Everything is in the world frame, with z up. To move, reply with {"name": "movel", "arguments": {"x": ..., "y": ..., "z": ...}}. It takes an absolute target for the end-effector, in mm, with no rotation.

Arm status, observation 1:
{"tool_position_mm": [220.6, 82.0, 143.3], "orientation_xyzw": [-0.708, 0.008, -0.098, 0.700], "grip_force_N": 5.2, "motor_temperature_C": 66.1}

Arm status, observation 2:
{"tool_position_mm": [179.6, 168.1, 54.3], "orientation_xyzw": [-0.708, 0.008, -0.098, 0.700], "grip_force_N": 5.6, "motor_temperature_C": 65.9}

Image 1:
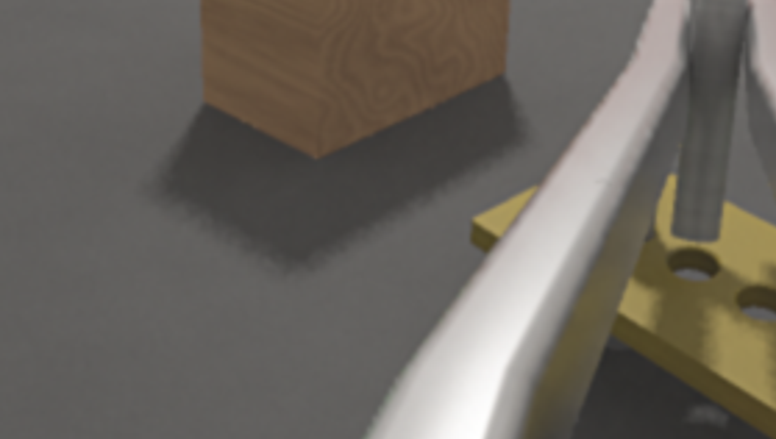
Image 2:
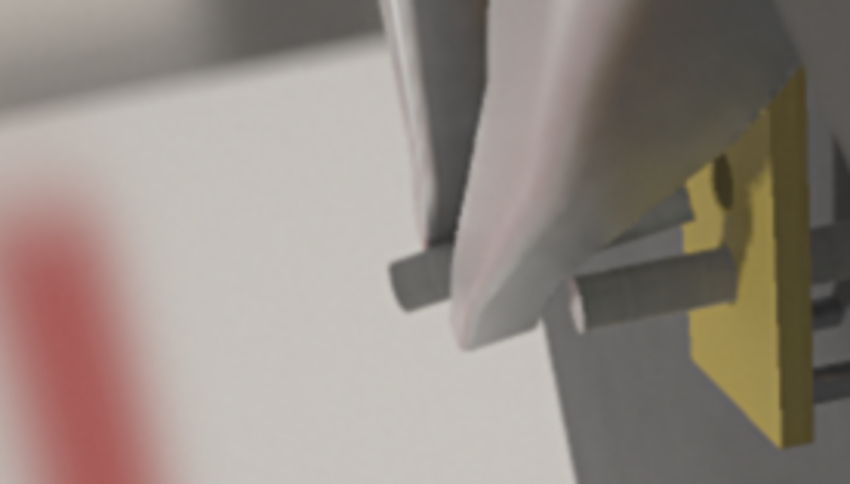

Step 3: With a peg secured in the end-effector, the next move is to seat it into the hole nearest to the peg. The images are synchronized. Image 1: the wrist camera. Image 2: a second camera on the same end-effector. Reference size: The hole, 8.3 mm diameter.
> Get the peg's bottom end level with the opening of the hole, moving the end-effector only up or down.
{"name": "movel", "arguments": {"x": 179.6, "y": 168.1, "z": 49.7}}

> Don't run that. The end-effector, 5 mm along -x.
{"name": "movel", "arguments": {"x": 174.6, "y": 168.1, "z": 54.3}}
